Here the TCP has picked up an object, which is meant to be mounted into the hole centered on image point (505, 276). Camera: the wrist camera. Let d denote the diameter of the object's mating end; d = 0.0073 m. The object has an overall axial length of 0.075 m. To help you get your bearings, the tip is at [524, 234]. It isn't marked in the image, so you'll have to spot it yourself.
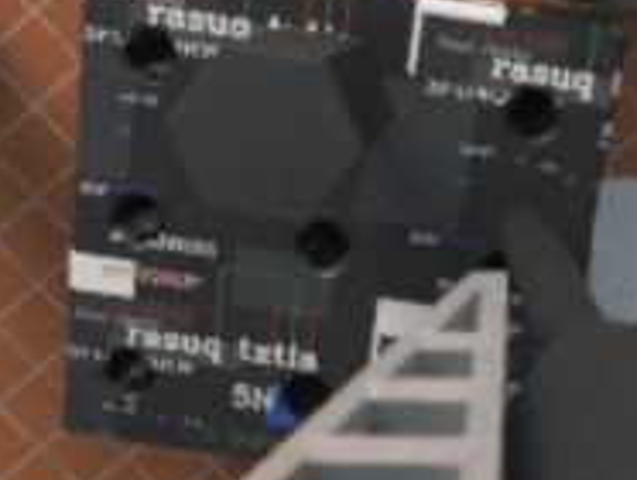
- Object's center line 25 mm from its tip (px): [557, 302]
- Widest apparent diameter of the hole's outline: 50 px
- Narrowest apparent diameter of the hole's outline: 47 px
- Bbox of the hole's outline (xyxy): [480, 252, 530, 299]
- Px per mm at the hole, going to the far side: 6.2
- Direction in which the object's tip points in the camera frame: [-0.13, -0.20, 0.97]
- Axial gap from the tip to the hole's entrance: 14 mm
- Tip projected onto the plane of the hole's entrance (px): [524, 205]
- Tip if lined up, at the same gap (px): [503, 312]
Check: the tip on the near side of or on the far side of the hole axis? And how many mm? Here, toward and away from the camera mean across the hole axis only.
Near side, 11 mm
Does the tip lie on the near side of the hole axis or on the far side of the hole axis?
Near side
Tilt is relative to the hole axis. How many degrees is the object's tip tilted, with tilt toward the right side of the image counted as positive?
-8°
